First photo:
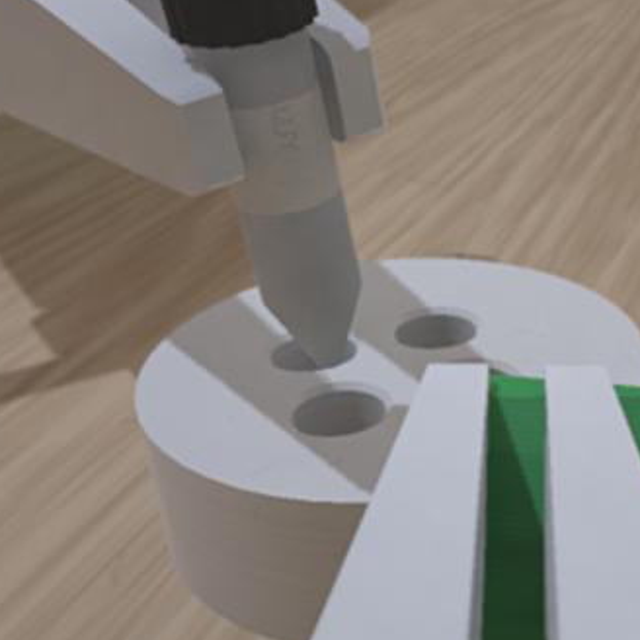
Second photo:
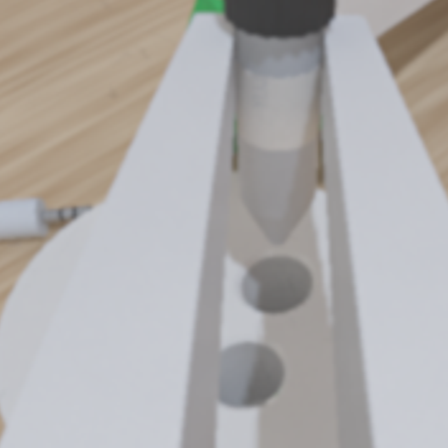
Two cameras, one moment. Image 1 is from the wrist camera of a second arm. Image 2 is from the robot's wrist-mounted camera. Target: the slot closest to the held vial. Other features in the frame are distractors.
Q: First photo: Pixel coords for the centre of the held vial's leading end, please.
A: (330,362)
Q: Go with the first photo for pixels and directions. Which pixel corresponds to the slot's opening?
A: (338,407)
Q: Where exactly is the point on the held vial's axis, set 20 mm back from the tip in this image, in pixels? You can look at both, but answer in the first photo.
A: (297,232)
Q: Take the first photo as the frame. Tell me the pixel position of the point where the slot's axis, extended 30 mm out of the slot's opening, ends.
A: (312,207)
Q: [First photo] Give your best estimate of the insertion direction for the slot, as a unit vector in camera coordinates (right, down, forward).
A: [0.00, 0.86, 0.50]
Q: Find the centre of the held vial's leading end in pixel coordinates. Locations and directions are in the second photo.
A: (277,239)
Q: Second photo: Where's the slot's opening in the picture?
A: (276,280)
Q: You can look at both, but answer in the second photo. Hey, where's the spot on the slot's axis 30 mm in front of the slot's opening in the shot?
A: (251,166)
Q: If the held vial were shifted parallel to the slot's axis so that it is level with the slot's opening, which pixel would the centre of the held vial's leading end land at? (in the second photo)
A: (283,269)
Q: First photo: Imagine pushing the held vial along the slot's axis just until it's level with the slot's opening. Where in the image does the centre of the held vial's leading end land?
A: (337,418)
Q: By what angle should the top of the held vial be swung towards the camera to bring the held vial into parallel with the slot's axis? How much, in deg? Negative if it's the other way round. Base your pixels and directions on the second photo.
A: 2
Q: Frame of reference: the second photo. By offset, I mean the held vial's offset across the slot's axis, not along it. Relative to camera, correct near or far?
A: Near
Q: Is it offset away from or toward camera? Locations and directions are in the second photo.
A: Away
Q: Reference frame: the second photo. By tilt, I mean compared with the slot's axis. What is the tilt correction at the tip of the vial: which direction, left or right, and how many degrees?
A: Right, 8°
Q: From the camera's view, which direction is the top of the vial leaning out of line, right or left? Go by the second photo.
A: Right
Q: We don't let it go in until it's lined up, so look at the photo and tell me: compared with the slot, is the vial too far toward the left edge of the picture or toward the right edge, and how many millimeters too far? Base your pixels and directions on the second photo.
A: Toward the right edge, 2 mm
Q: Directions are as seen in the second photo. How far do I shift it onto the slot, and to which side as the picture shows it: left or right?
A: 2 mm to the left
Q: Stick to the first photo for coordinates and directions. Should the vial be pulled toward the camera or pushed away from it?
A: pushed
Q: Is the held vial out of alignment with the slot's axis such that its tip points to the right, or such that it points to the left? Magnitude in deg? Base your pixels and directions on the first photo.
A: 5° right
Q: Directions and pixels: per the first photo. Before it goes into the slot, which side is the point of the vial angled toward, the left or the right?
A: It's angled toward the right.
